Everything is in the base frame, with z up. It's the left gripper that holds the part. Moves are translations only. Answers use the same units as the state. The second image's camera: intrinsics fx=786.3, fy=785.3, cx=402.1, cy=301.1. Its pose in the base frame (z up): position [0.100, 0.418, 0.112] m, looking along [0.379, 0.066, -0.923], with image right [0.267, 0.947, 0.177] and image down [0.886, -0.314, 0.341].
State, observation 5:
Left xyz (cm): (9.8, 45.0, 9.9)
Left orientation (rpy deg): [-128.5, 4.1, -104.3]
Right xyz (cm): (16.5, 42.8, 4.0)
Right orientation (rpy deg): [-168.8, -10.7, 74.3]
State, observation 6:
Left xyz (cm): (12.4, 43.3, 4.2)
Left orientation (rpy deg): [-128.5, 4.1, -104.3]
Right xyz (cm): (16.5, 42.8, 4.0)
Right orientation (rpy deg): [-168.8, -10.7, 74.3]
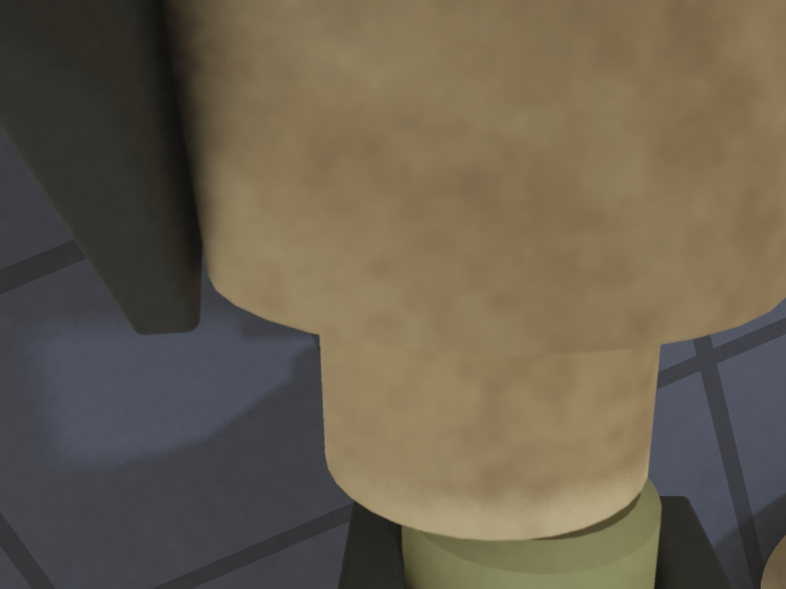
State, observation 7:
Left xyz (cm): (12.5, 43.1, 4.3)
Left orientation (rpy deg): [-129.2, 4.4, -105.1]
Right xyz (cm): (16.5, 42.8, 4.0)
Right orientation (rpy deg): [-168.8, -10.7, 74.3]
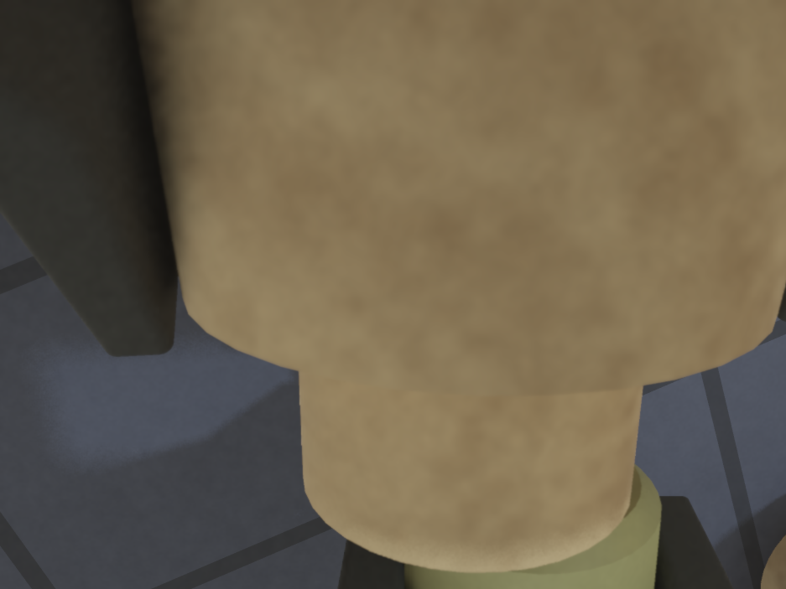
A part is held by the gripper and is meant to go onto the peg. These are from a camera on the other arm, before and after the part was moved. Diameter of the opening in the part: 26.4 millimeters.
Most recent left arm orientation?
[-129.2, 4.4, -105.1]
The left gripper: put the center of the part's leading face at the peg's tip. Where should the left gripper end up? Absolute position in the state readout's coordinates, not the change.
(12.7, 43.7, 4.4)
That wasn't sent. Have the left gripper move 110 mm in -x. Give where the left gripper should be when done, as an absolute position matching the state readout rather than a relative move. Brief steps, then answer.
Now at (12.5, 43.1, 4.3)
Move by (-11.0, 0.0, 0.0)
x: 12.5 - 11.0 = 1.5
y: 43.1 + 0.0 = 43.1
z: 4.3 + 0.0 = 4.3
Answer: (1.5, 43.1, 4.3)
